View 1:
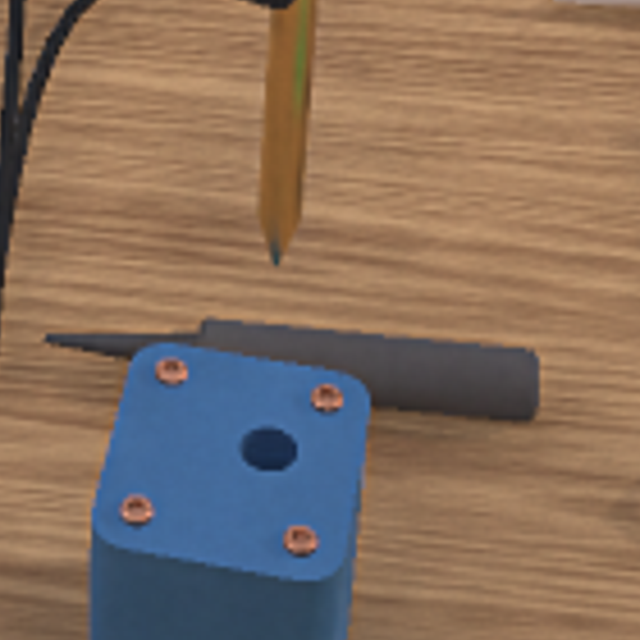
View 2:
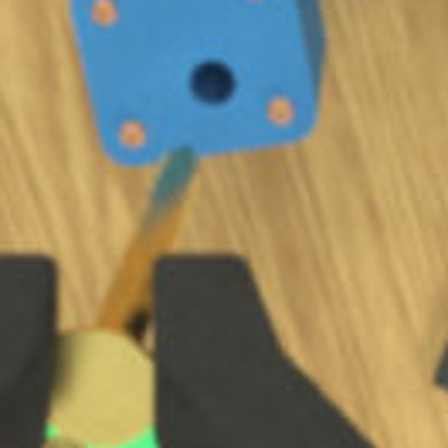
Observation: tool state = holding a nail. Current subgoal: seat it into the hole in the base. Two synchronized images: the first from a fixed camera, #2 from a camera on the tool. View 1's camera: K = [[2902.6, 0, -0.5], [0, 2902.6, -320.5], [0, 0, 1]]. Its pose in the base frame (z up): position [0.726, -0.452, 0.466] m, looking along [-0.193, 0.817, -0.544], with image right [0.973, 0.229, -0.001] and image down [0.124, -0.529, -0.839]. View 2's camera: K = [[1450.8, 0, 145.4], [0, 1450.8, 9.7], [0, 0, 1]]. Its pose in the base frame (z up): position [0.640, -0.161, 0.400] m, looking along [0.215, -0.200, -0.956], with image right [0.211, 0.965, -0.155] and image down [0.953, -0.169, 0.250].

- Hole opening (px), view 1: (268, 449)
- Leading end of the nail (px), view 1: (276, 264)
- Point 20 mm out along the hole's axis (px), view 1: (277, 334)
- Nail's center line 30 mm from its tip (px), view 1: (289, 72)
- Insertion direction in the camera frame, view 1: [0.00, 0.84, 0.54]
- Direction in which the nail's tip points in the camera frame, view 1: [0.00, 0.84, 0.54]
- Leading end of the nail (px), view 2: (188, 147)
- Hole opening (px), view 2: (212, 83)
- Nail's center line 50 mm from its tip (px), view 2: (124, 317)
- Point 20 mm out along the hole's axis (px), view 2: (196, 125)
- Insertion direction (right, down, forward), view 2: [0.15, -0.25, 0.96]
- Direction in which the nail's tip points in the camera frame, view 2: [0.16, -0.25, 0.96]
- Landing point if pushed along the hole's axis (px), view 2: (214, 78)
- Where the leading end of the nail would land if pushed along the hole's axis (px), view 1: (263, 446)
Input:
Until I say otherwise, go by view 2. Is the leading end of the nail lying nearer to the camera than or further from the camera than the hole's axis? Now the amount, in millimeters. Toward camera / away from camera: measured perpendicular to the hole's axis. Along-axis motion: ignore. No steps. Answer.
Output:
Nearer, 0.8 mm
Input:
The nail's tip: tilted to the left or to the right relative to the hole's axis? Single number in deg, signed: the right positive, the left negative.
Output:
0
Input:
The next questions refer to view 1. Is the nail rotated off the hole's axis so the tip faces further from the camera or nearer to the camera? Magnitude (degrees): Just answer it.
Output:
0°
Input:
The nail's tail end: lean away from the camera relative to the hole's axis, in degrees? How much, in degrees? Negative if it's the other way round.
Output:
0
